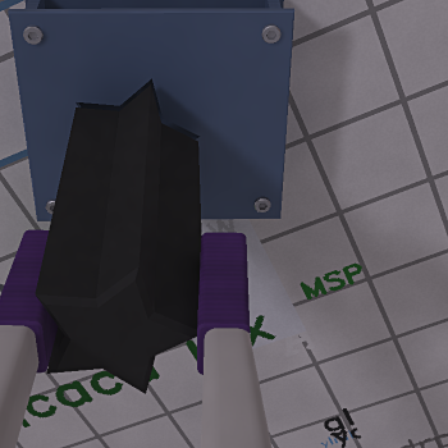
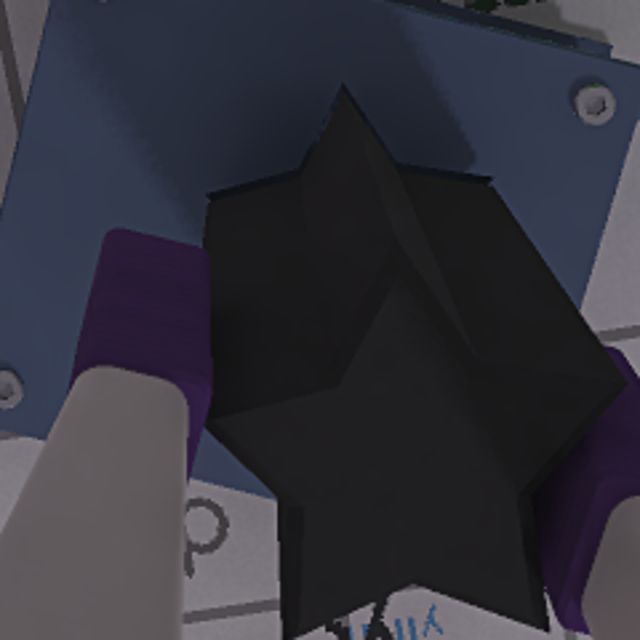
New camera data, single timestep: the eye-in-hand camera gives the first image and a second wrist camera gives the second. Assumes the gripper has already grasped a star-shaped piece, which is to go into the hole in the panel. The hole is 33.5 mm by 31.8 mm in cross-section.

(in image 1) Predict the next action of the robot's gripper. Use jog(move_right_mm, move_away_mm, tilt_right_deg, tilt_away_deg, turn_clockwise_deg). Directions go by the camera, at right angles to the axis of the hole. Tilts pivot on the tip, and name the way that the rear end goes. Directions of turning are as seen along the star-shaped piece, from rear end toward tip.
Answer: jog(0.0, 0.2, 0, 0, 0)
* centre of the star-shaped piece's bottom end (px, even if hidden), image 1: (132,139)
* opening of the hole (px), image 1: (133,137)
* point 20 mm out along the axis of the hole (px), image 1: (129,177)
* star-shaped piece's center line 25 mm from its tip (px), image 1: (128,191)
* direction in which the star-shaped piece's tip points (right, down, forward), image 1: [-0.03, -0.58, 0.81]
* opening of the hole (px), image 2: (351,231)
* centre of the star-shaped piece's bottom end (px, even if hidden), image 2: (351,237)
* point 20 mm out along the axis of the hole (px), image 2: (361,273)
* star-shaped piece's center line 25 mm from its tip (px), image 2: (365,292)
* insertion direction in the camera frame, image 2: [0.05, -0.17, 0.98]
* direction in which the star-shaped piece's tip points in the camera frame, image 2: [0.05, -0.17, 0.98]
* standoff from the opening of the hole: 2 mm
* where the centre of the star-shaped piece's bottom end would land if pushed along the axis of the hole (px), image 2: (350,233)
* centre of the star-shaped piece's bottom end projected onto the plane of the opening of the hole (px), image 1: (133,136)
